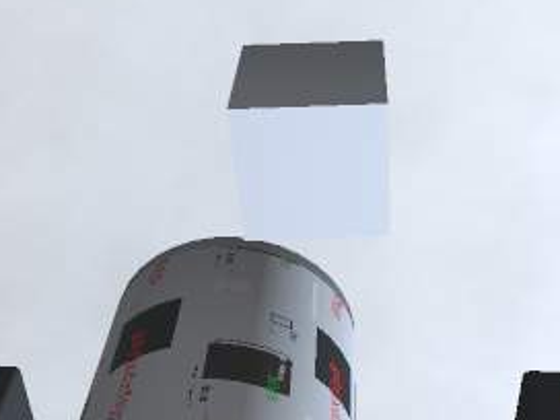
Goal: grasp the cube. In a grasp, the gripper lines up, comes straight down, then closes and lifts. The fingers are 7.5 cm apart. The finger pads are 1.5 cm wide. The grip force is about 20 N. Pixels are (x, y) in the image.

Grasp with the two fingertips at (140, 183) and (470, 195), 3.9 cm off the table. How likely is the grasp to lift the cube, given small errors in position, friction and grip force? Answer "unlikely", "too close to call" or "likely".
unlikely
